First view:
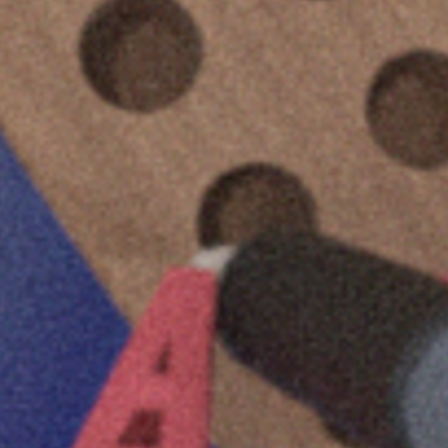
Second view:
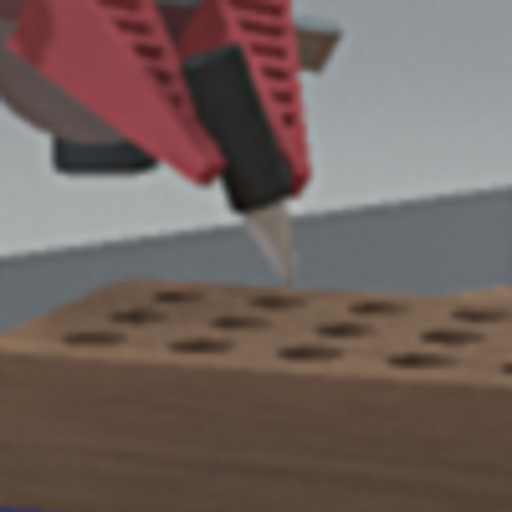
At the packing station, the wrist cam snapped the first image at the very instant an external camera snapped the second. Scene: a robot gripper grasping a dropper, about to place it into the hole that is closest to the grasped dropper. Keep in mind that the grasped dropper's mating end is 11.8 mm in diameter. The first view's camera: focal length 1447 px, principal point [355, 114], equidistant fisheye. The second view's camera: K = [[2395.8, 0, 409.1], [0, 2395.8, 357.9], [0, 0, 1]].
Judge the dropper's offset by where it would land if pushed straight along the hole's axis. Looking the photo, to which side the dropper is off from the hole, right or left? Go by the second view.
Right

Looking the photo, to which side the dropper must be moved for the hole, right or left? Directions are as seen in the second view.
Left

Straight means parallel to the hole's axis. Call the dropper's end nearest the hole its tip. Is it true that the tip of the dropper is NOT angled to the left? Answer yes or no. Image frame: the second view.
yes

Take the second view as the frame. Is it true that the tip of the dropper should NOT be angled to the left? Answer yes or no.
no

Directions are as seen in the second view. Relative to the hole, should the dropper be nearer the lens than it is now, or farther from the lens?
Nearer

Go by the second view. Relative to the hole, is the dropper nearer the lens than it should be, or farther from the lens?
Farther

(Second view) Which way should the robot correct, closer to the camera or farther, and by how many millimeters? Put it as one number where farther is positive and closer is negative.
-7.2 mm
